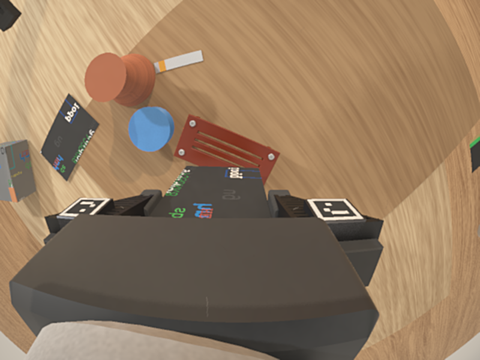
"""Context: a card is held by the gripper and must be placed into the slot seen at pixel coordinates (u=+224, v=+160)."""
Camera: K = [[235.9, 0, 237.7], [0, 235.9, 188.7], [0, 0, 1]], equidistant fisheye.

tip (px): (222, 167)
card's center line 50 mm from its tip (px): (215, 192)
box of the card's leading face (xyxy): [188, 165, 256, 169]
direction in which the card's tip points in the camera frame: [0.01, -0.37, 0.93]
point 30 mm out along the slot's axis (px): (221, 171)
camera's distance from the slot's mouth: 18.4 cm
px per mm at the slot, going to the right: 1.3
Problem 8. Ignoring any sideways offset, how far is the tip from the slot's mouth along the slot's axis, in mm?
Hard to tell from this far: probably 4 to 23 mm. A closer look would settle it.
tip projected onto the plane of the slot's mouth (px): (223, 163)
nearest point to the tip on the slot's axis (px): (223, 163)
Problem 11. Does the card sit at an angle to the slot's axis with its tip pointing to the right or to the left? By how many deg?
right, 0.3 deg
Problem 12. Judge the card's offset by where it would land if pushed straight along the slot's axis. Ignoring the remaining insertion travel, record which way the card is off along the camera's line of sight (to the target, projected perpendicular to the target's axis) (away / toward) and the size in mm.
Away, 2.8 mm
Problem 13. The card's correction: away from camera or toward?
Toward the camera.
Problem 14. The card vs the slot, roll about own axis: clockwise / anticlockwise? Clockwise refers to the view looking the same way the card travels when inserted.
anticlockwise
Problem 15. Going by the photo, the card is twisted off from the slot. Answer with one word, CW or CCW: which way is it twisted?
CCW
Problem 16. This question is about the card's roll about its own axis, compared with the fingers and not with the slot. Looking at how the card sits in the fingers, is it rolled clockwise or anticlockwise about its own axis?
clockwise
